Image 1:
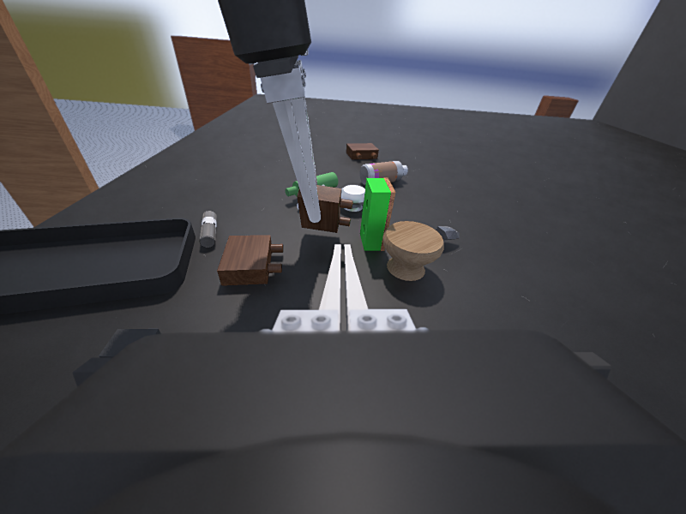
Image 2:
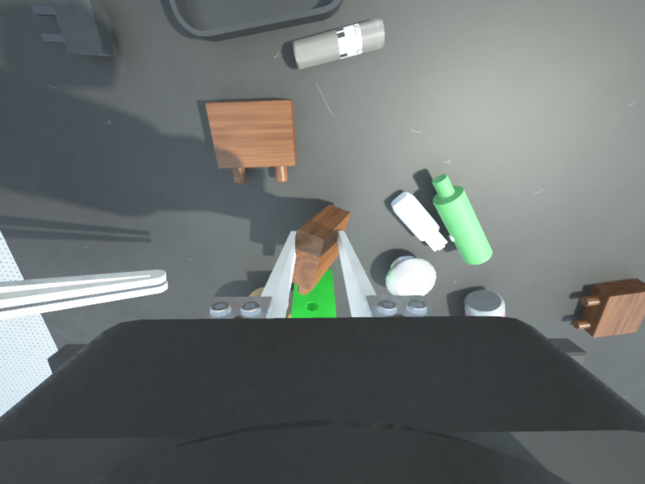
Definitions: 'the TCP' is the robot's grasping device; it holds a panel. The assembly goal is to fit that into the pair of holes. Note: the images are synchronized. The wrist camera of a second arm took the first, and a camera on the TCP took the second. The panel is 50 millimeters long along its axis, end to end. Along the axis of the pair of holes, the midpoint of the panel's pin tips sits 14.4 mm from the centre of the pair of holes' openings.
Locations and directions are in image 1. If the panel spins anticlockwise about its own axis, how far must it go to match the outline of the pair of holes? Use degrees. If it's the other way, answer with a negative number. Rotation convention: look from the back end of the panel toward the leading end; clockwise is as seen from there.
24
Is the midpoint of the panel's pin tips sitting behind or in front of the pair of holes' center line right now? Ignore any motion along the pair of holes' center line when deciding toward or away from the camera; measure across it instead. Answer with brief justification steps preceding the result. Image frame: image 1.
Image 1: leading end at (351, 214), pair of holes at (365, 217)
Image 2: leading end at (311, 280), pair of holes at (312, 293)
Let g be the gap along the axis, d the offset away from image 1's camera, and s the offset downward in image 1
s ≈ -2.7 mm
In image 1 it looks 13.8 mm out along the axis: 0.98 g + 0.19 d = 13.8
In image 2 it looks -0.1 mm across the axis (right is positive): 0.88 d - 0.48 s = -0.1
Solving: g = 14.4 mm, d = -1.6 mm
Answer: in front
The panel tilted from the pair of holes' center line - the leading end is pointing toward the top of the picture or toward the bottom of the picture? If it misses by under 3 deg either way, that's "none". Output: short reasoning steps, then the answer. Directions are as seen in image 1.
Leading end at (351, 214)
30 mm back along its center line: (321, 209)
If it were straight, that would be at (320, 213)
The difference has a component of 4.4 px toward the top of the picture
At about 1.04 px/mm, that's 4.4 / 1.04 = 4.2 mm
Its back end leans asin(4.2 / 30) = 8° that way, so its leading end points toward the bottom of the picture
Answer: down
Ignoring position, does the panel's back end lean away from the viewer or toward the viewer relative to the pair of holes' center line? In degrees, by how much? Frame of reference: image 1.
away, 9 deg
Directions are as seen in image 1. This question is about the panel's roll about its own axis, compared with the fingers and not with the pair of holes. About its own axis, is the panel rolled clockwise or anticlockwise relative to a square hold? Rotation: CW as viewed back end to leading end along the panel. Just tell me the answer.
clockwise
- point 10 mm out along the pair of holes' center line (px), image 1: (355, 216)
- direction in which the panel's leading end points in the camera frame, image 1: [0.99, 0.15, -0.02]
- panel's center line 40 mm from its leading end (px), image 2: (323, 233)
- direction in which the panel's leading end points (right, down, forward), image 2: [-0.21, 0.84, 0.50]
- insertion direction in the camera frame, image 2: [0.00, 0.88, 0.48]
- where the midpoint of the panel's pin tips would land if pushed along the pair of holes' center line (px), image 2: (312, 295)
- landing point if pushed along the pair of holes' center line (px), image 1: (365, 214)
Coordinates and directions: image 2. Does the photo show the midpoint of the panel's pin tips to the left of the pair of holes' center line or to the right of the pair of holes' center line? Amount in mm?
left, 0.1 mm
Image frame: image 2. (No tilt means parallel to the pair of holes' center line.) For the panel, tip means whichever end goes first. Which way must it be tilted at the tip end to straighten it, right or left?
right
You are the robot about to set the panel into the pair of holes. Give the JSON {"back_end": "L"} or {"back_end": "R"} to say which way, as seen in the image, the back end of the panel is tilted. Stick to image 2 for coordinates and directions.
{"back_end": "R"}
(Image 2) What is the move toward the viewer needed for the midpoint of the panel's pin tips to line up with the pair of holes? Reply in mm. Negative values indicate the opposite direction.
-3.1
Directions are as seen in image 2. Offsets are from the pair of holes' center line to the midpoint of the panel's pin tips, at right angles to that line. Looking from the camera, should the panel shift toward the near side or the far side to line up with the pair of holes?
Far side
